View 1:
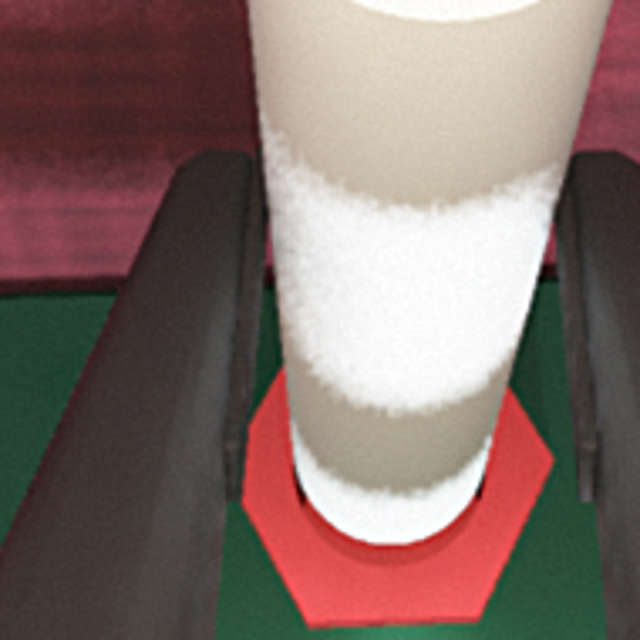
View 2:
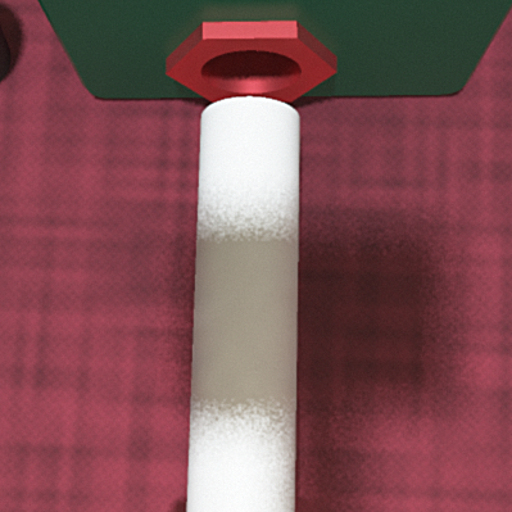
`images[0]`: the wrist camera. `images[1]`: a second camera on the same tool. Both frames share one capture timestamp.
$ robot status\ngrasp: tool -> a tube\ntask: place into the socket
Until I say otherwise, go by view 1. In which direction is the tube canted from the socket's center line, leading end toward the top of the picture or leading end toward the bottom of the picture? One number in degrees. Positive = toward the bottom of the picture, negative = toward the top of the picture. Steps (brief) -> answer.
Leading end at (390, 438)
50 mm back along its center line: (401, 306)
If it were straight, that would be at (385, 269)
The difference has a component of 36.4 px toward the bottom of the picture
At about 12.51 px/mm, that's 36.4 / 12.51 = 2.9 mm
Its rear end leans asin(2.9 / 50) = 3° that way, so its leading end points toward the top of the picture
Final answer: -3

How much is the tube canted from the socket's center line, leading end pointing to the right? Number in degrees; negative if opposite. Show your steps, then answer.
Leading end at (390, 438)
50 mm back along its center line: (401, 306)
If it were straight, that would be at (385, 269)
The difference has a component of 15.6 px to the right
At about 12.56 px/mm, that's 15.6 / 12.56 = 1.2 mm
Its rear end leans asin(1.2 / 50) = 1° that way, so its leading end points to the left
Final answer: -1

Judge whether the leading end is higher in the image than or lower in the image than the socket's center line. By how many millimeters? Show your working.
Leading end at (390, 438), socket at (389, 464)
Gap along the axis ≈ 9.5 mm
Pushed straight in, it lands at (390, 463)
Its miss has a component of 1.1 px toward the top of the picture
Scale that way ≈ 10.19 px/mm
Offset = 1.1 / 10.19 = 0.1 mm
Final answer: Higher, 0.1 mm
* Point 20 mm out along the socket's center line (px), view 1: (387, 409)
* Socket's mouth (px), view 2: (251, 73)
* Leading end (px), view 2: (250, 119)
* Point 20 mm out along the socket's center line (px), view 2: (251, 171)
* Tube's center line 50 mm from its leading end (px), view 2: (244, 374)
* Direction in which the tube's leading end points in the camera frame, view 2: [0.03, -0.98, 0.19]
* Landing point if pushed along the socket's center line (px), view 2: (250, 73)

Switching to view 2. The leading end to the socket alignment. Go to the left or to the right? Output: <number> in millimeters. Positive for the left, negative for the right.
-0.1
